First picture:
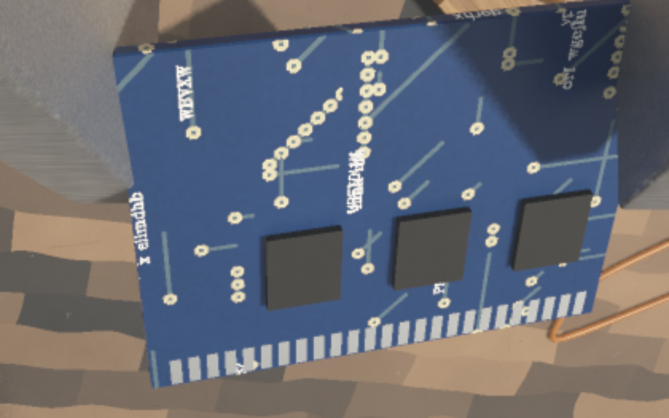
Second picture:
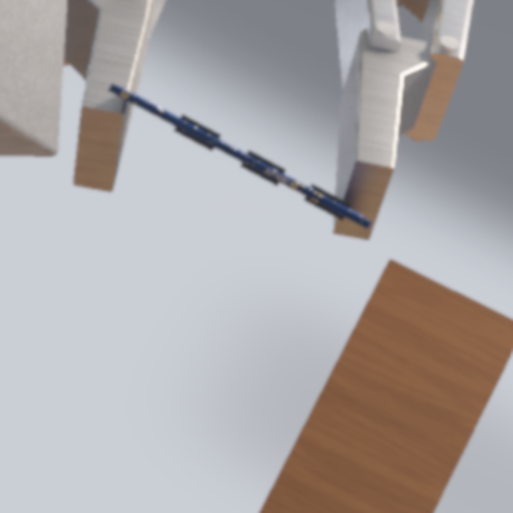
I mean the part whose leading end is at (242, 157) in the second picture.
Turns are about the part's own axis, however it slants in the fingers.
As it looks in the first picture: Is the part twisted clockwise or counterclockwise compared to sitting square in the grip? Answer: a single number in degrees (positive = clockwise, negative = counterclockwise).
-17.3
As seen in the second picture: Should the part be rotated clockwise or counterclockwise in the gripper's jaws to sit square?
counterclockwise
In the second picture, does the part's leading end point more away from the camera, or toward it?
toward
